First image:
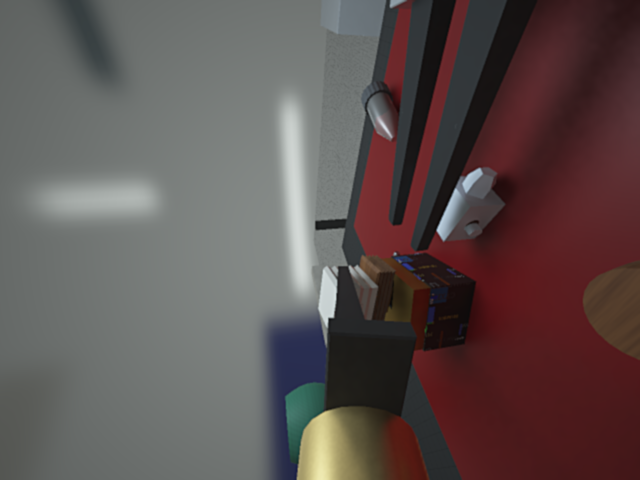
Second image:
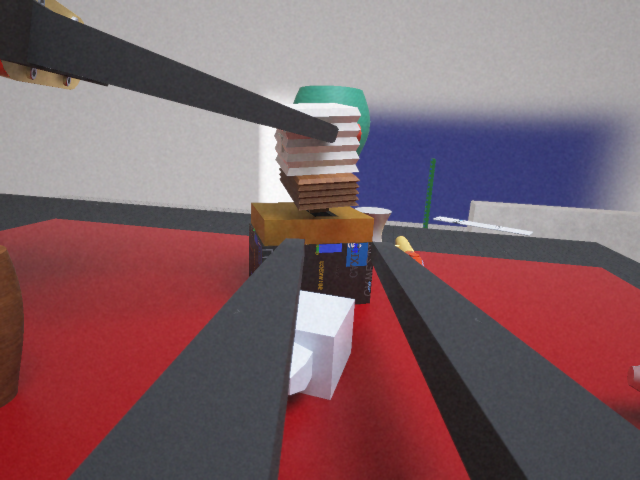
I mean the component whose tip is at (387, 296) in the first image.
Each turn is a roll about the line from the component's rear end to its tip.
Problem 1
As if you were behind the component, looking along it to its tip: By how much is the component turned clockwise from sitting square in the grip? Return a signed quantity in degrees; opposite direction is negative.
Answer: 0
